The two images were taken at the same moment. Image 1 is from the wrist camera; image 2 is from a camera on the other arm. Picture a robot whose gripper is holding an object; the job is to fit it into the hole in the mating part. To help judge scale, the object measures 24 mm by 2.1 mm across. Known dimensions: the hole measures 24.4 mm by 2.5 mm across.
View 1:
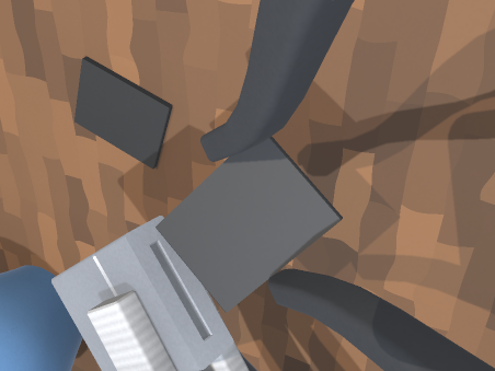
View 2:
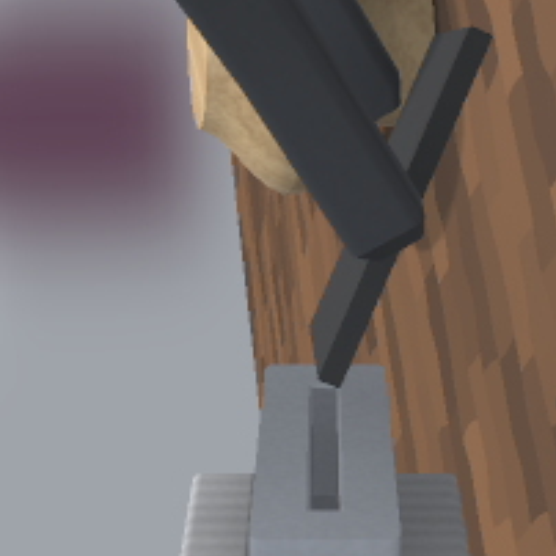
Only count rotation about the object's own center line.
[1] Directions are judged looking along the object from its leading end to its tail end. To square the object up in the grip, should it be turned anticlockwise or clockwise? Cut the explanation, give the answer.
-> Clockwise
